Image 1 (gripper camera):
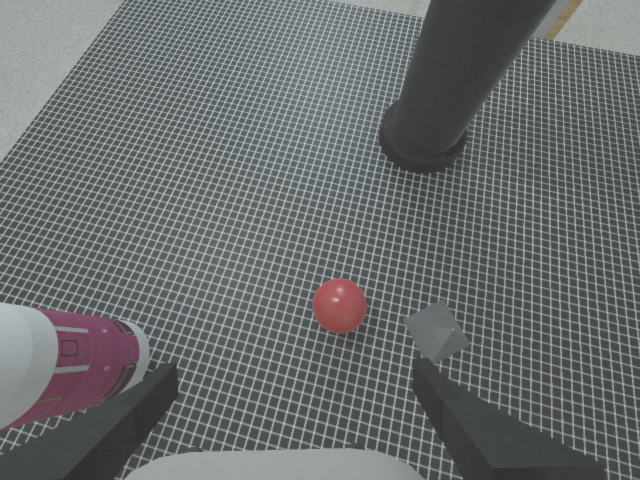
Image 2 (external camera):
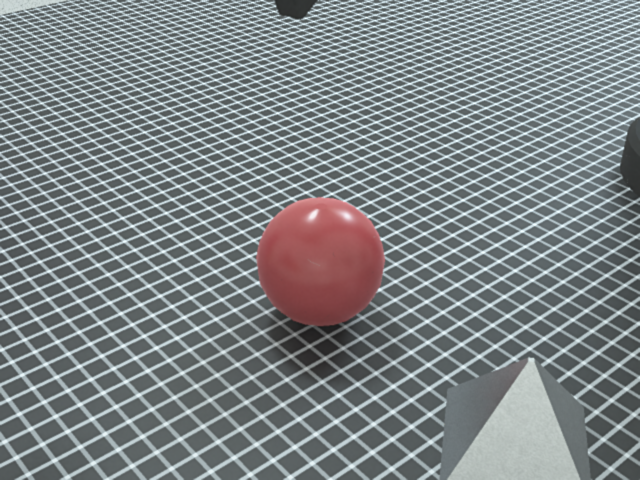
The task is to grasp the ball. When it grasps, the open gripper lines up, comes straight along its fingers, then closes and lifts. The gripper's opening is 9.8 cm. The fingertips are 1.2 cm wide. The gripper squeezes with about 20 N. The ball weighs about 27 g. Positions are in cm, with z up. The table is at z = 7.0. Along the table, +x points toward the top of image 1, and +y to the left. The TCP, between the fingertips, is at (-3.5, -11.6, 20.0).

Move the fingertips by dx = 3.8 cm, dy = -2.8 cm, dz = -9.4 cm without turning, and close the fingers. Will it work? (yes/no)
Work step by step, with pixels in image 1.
Open fingertips: (278, 312) and (406, 309)
Their height above the table: 3.6 cm
Way in: clear.
The fingers overlap it by 0.7 cm from their tips.
They meet a corner or a slope.
That's too steep for friction to hold.
Answer: no

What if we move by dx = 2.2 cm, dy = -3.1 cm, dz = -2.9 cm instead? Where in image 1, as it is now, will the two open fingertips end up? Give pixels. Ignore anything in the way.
(267, 328) and (449, 324)

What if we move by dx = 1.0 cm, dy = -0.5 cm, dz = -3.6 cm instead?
(219, 353) and (399, 349)

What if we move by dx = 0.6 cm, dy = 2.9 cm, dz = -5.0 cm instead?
(167, 360) and (335, 357)

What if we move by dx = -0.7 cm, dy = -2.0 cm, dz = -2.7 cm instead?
(240, 389) and (437, 385)

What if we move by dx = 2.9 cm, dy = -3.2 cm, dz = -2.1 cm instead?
(266, 314) and (454, 311)

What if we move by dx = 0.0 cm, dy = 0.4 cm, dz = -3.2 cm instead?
(199, 373) and (387, 369)

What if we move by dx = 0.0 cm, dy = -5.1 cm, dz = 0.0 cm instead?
(301, 379) and (534, 374)
